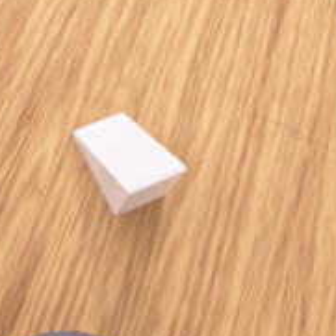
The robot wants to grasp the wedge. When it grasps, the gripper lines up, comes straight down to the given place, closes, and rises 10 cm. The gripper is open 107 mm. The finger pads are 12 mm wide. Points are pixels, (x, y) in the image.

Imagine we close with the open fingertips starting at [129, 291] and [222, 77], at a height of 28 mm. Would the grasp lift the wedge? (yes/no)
no
